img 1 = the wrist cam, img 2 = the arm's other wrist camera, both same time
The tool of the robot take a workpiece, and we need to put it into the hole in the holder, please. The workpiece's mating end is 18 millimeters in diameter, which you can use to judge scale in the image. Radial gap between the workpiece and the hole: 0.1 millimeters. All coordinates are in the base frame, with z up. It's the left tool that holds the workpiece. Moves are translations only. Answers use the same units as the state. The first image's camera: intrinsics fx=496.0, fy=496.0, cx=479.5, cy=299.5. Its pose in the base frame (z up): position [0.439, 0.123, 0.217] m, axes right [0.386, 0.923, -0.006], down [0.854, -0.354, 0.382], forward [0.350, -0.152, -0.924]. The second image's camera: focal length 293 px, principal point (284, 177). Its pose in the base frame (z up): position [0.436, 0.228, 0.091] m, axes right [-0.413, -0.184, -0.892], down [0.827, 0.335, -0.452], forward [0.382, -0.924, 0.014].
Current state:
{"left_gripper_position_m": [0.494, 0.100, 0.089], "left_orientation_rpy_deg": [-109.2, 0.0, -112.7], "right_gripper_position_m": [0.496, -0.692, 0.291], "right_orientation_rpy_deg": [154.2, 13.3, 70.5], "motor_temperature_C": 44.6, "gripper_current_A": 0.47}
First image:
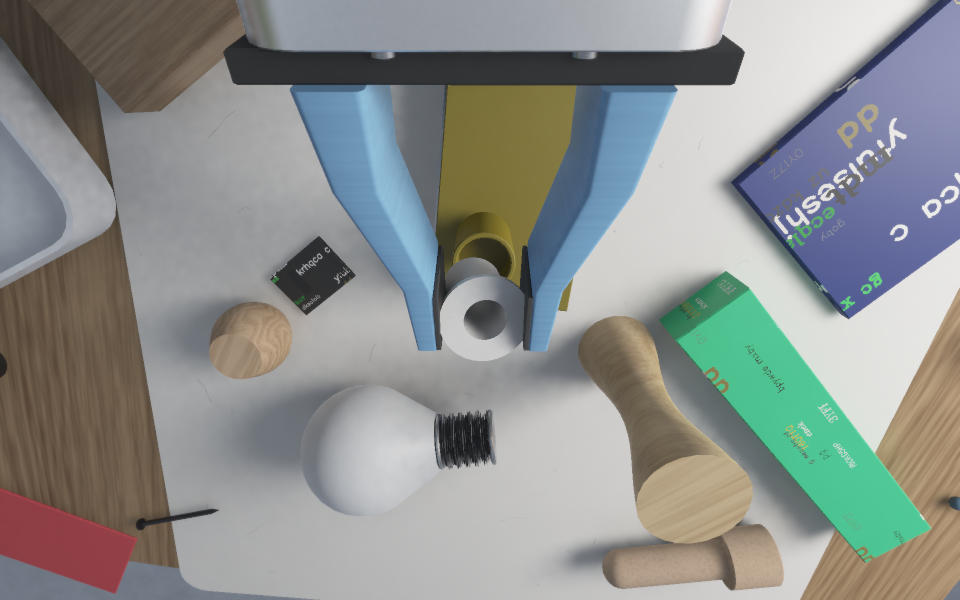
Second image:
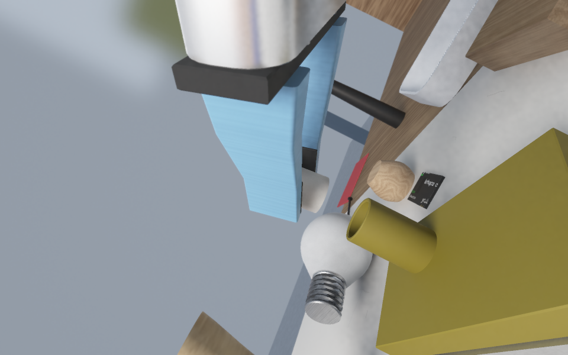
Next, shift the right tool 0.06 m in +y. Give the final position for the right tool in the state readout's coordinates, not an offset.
[0.496, -0.632, 0.291]
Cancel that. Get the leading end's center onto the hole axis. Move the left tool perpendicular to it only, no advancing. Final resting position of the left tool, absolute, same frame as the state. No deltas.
[0.495, 0.103, 0.089]
